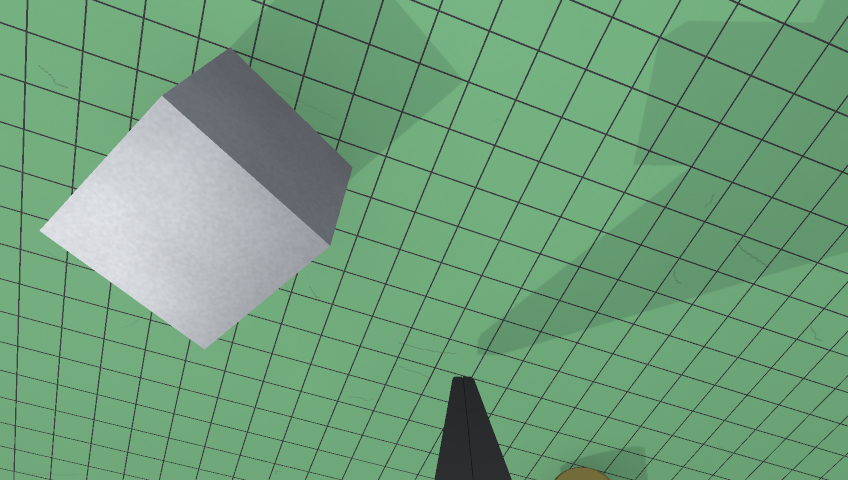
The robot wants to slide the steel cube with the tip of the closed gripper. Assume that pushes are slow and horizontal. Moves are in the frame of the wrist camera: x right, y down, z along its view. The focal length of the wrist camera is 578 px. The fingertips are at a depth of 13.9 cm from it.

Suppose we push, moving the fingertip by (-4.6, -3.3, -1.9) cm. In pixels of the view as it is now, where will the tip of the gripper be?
(245, 247)

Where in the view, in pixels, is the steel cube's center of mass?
(217, 194)

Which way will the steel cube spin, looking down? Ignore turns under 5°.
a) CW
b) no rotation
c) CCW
a

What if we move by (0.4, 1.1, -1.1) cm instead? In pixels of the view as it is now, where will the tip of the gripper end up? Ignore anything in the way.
(482, 443)

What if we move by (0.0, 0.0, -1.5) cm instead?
(466, 401)

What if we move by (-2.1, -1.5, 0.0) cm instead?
(374, 319)
